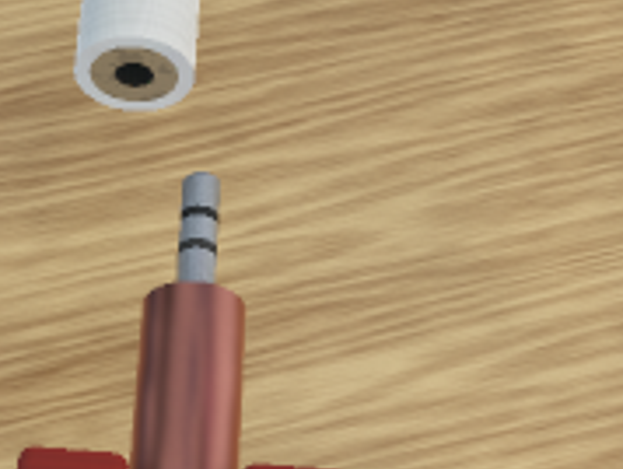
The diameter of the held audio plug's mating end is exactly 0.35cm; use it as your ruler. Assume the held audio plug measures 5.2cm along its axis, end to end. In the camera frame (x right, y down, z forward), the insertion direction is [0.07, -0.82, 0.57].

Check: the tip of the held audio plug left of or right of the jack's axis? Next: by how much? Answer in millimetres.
right, 7.1 mm

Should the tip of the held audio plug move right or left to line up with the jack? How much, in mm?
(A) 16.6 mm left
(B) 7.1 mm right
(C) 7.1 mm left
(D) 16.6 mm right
C

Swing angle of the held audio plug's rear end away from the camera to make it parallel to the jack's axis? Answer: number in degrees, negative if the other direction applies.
0.0
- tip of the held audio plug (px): [201, 178]
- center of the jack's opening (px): [134, 74]
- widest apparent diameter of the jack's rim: 39 px
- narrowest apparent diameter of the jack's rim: 24 px
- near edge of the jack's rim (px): [134, 62]
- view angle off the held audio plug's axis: 55.0 degrees
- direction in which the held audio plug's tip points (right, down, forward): [0.07, -0.82, 0.57]

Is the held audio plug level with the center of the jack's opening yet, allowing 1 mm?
no
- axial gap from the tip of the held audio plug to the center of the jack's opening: 11.1 mm
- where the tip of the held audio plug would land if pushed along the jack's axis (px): [207, 83]
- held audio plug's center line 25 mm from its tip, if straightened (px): [187, 419]
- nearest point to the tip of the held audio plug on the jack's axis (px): [125, 169]
